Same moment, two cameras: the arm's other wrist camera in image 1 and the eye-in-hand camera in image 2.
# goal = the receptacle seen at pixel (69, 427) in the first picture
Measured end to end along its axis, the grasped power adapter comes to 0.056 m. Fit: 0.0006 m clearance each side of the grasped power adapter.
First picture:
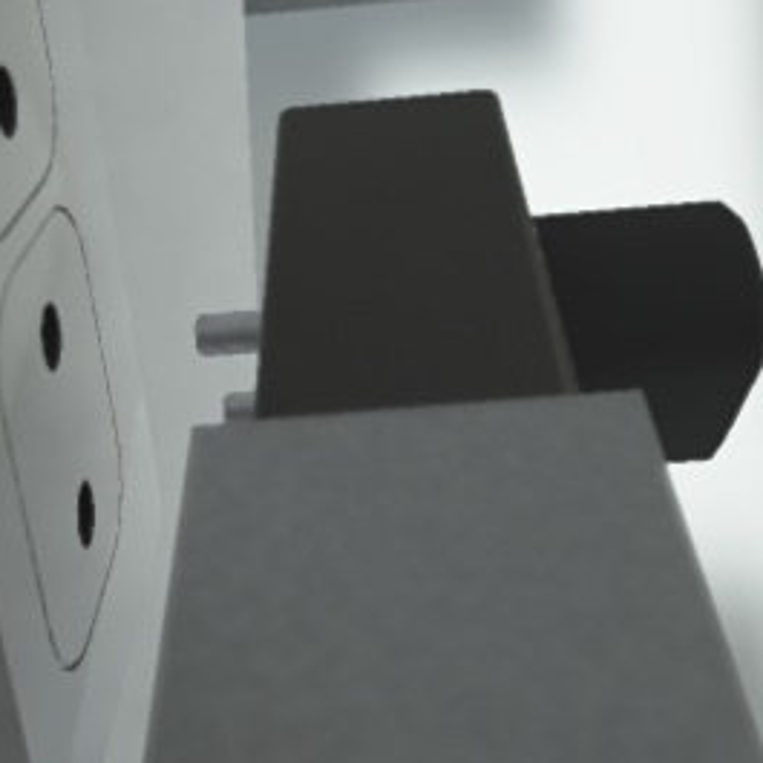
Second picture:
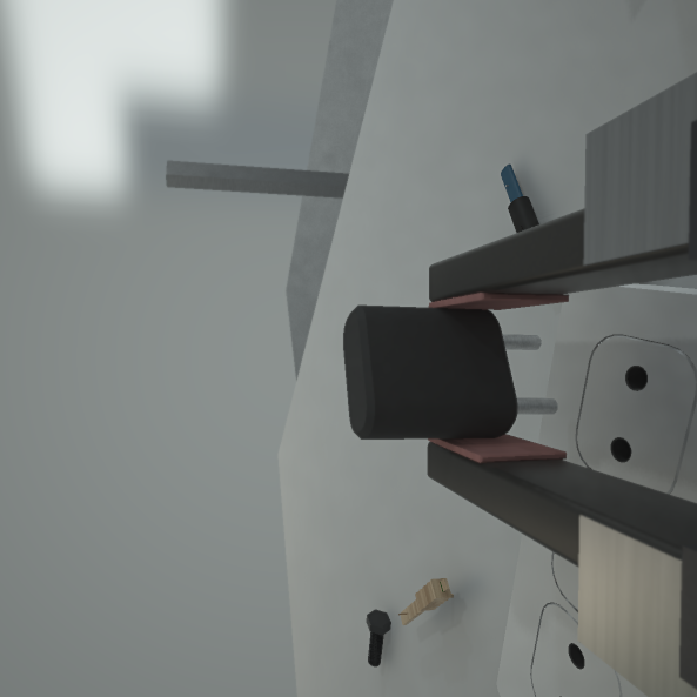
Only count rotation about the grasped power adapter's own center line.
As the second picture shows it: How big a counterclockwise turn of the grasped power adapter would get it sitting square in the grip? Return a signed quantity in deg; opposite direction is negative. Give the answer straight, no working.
-23.3
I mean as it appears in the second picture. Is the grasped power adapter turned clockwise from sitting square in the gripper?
no
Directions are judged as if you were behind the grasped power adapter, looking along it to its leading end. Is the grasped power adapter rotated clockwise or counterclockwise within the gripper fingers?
counterclockwise
